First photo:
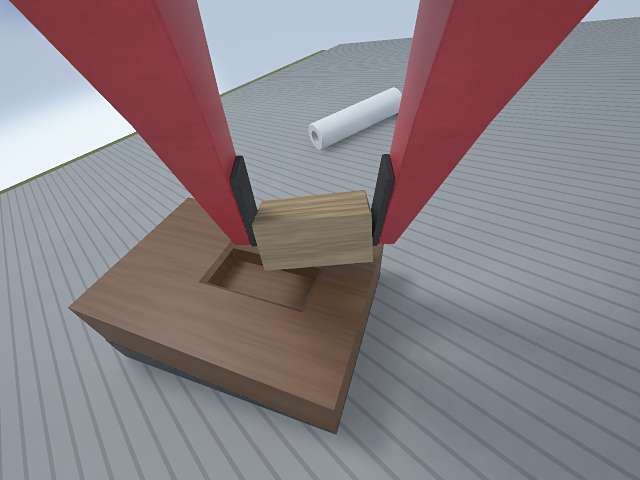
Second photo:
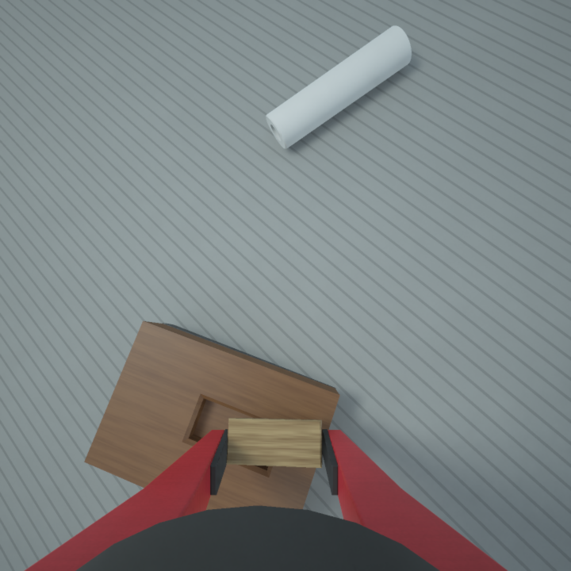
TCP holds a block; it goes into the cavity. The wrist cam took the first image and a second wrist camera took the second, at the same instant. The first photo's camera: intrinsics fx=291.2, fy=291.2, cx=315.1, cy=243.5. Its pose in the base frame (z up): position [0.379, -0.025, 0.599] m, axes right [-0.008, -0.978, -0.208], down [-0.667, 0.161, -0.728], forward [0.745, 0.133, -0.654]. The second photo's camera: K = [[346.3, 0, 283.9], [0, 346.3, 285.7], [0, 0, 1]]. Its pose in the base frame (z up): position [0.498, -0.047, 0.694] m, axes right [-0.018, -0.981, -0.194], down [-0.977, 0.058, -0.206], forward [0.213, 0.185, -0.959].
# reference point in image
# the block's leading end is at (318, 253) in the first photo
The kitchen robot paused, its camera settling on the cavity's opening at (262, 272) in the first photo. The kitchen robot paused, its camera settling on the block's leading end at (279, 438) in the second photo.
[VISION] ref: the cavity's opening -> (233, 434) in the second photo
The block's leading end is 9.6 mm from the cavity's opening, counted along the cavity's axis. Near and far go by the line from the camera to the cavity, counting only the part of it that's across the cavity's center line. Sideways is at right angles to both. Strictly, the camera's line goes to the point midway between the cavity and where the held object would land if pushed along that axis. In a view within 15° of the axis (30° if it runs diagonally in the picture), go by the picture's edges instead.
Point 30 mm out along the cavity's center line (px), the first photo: (245, 217)
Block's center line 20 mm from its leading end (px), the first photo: (311, 208)
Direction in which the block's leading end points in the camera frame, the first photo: [0.13, 0.82, 0.55]
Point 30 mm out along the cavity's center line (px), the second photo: (219, 453)
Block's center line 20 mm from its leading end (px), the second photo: (273, 442)
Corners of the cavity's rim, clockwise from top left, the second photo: (202, 398), (281, 429), (266, 472), (187, 439)
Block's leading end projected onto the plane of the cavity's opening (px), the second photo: (281, 433)
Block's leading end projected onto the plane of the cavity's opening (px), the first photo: (319, 269)
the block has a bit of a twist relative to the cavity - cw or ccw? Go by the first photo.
ccw
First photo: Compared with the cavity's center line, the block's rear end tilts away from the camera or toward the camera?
Away
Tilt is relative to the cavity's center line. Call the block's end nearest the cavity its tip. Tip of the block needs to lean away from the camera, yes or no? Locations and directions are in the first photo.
Yes
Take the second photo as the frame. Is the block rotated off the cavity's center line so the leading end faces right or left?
Right
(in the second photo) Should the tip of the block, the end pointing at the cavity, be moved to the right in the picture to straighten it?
No
